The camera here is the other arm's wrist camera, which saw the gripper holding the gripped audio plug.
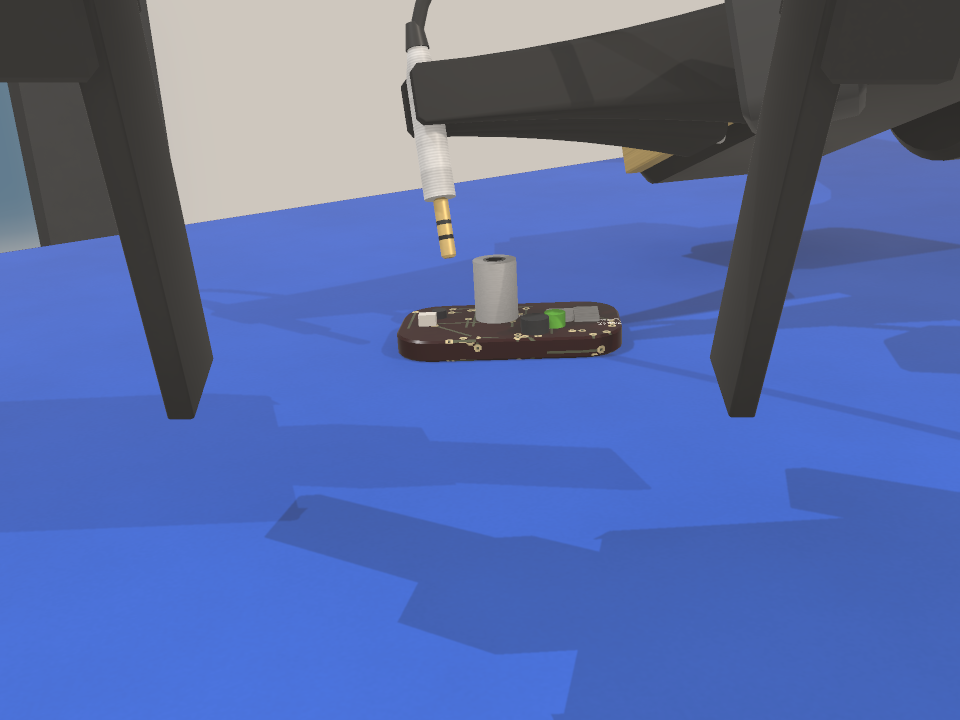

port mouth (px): (494, 259)
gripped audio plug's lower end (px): (449, 257)
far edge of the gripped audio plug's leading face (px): (449, 258)
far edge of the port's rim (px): (494, 257)
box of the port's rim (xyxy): [486, 257, 502, 261]
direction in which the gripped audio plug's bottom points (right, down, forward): [0.15, 0.99, 0.00]
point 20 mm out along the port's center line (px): (490, 178)
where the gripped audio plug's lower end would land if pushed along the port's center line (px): (450, 275)
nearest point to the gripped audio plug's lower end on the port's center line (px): (493, 242)
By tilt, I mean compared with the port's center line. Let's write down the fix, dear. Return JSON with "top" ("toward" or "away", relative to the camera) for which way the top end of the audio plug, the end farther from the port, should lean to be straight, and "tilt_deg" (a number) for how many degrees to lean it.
{"top": "toward", "tilt_deg": 19}
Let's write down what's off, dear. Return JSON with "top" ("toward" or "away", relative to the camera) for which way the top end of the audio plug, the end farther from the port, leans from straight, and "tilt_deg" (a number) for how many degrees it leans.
{"top": "away", "tilt_deg": 19}
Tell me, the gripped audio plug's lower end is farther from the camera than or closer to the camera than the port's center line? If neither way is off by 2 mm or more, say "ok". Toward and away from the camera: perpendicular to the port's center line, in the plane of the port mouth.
closer
